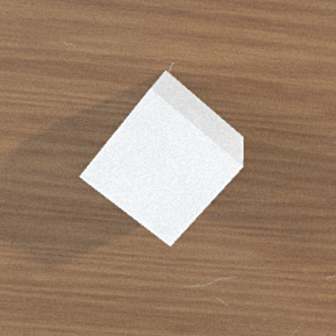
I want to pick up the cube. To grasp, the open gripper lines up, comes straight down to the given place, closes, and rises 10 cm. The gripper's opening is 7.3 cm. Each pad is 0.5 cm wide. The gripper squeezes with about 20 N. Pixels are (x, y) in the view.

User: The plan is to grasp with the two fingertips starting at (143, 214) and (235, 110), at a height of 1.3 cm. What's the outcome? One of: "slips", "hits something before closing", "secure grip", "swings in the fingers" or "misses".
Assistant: secure grip
